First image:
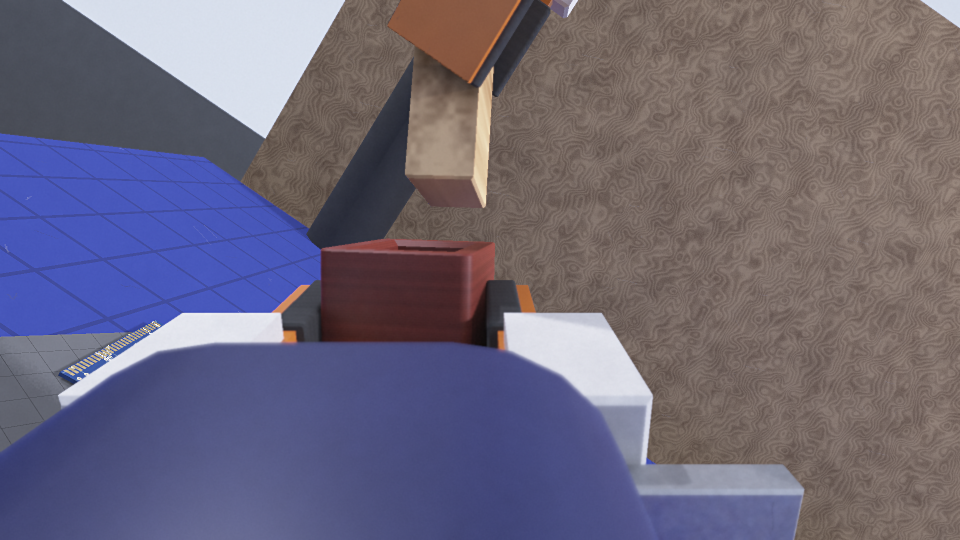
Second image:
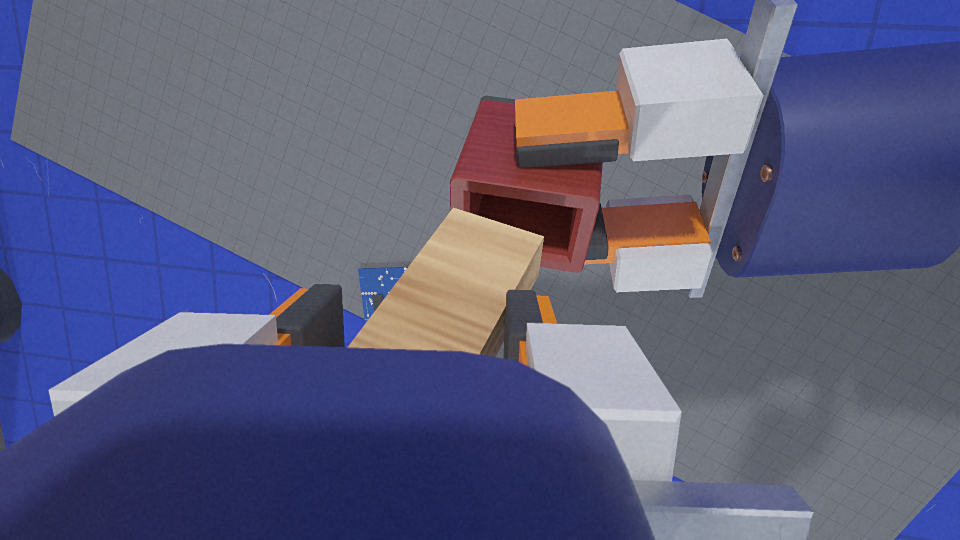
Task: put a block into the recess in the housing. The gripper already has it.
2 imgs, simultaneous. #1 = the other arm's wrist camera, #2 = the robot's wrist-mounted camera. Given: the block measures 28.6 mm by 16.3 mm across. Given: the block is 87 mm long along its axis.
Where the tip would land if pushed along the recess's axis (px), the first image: [448, 244]
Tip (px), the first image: [448, 194]
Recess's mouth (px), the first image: [419, 244]
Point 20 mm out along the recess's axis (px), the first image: [420, 164]
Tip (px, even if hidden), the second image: [497, 240]
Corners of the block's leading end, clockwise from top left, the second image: [456, 208], [542, 236], [537, 271], [457, 244]
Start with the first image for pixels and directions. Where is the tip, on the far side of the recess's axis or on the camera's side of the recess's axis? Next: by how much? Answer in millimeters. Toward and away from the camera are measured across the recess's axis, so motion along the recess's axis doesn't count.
3.7 mm to the far side
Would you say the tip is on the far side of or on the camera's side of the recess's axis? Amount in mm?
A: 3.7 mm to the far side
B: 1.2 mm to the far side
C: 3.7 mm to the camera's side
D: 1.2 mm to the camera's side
A
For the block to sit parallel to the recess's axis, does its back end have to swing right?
No
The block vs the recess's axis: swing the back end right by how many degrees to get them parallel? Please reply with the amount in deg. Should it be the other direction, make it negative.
-3
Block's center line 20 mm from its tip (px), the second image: [468, 286]
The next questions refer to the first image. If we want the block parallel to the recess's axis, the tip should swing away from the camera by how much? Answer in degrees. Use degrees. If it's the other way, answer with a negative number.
+13
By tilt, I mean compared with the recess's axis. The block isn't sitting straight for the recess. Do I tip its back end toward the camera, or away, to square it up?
Toward
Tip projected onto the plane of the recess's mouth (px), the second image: [504, 211]
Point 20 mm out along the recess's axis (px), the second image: [509, 274]
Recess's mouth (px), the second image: [519, 228]
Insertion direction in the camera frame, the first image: [-0.02, 0.99, 0.11]
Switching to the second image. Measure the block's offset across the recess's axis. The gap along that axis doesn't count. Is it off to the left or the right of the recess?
left
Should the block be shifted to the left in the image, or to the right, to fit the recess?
It should be shifted to the right.
